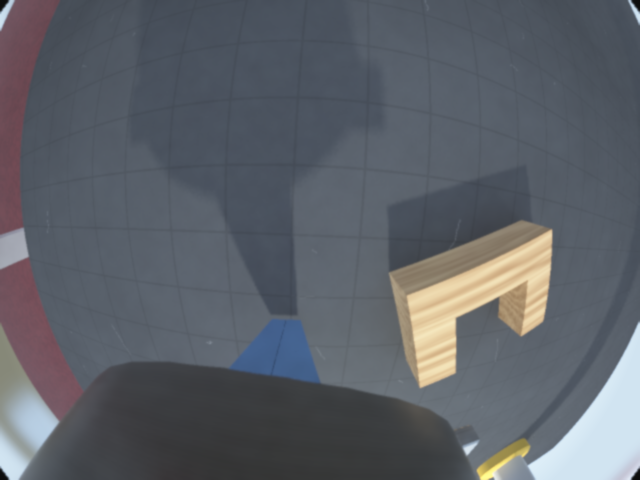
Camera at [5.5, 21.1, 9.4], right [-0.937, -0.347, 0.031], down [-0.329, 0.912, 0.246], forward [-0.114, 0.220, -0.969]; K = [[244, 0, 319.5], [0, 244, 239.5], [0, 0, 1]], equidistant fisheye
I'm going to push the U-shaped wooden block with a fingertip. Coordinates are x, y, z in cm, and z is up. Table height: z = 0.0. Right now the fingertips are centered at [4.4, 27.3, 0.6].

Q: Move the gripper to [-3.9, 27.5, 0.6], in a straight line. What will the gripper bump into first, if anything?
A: The U-shaped wooden block

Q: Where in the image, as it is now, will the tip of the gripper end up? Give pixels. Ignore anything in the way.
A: [436, 364]

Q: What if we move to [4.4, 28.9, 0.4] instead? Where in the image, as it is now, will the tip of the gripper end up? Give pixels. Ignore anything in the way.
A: [277, 351]
